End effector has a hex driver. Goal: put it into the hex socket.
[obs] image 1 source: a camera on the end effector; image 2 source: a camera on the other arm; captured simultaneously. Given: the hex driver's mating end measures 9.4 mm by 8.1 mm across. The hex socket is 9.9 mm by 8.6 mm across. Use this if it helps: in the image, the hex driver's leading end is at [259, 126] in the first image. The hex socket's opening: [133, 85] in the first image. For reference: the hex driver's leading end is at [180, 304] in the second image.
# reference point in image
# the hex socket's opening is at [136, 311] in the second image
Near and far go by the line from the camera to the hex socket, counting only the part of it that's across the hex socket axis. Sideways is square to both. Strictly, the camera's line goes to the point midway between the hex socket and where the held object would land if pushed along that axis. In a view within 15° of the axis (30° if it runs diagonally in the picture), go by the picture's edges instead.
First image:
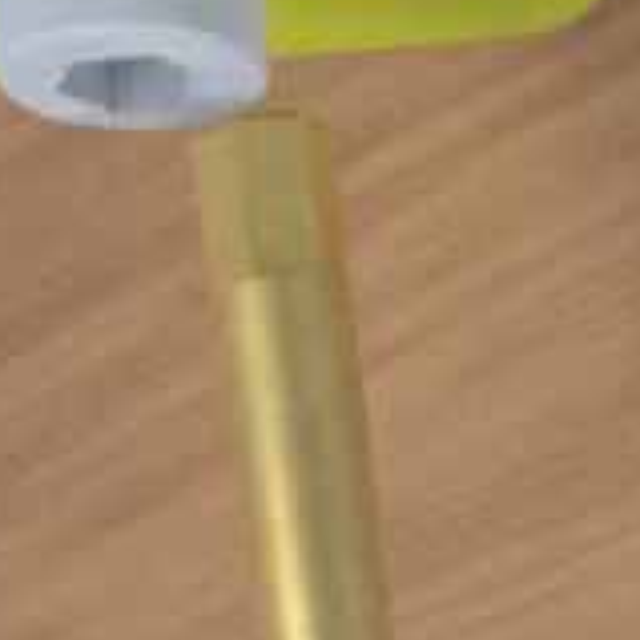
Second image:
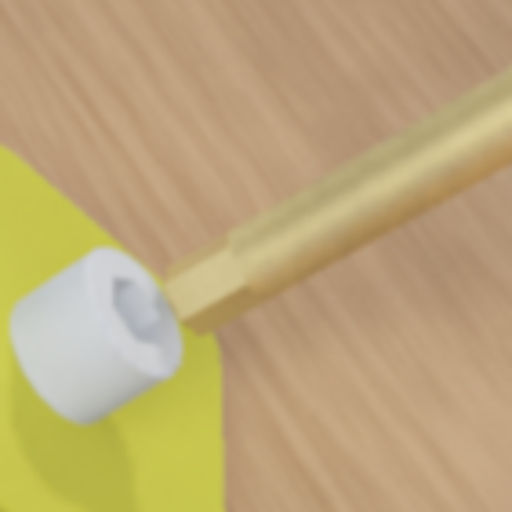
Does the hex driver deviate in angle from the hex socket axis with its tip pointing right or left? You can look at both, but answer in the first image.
left

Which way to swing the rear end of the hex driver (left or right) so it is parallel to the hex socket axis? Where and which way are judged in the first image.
left

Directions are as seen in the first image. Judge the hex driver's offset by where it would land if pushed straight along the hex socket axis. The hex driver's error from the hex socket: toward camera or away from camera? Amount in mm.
Away from camera, 6 mm.

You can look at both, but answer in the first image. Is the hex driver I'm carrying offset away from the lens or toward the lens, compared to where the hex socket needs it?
It's offset away from the lens.

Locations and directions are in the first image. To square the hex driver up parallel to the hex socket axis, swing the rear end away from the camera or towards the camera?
towards

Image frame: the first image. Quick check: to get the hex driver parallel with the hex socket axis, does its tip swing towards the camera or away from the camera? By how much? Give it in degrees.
5 degrees away

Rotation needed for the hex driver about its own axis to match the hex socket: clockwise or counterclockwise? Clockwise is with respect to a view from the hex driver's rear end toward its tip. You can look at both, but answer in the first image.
counterclockwise
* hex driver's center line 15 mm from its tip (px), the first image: [291, 363]
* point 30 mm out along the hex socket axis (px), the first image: [164, 580]
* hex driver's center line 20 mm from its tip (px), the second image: [321, 223]
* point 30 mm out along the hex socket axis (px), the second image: [341, 178]
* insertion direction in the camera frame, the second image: [-0.76, 0.38, 0.53]
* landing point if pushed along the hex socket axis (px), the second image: [176, 307]
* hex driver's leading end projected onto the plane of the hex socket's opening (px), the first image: [258, 116]
